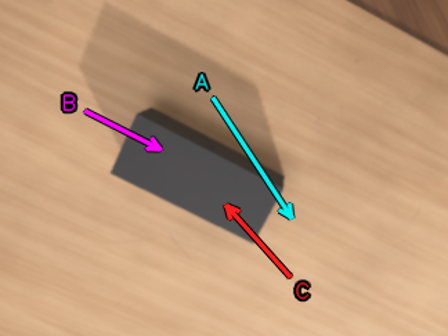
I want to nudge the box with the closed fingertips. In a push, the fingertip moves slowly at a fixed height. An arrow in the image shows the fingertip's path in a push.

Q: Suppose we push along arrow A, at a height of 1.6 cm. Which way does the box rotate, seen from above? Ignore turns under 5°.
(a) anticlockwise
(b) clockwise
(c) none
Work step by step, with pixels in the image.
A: The push goes from [213, 98] to [291, 217].
In the image, it goes mostly down.
The center of mass is at [202, 174].
The push's line passes right of the center of mass.
Pushing down, right of the center of mass, turns it clockwise.
Answer: b
